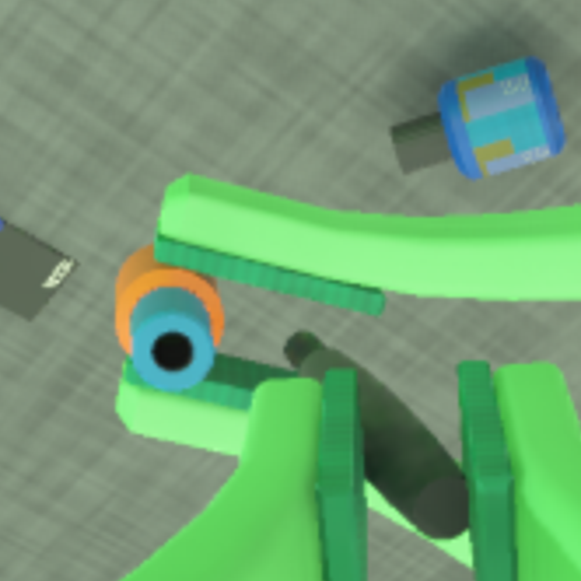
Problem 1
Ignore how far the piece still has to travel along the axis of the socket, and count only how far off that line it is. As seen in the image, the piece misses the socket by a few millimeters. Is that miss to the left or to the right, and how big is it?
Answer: To the right, 12.3 mm
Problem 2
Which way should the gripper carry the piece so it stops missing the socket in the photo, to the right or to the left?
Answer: It should carry it to the left.
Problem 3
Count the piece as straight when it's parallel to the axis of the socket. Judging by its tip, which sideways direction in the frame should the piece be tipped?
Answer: Right
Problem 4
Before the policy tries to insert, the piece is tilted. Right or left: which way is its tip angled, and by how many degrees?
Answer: Left, 8 degrees
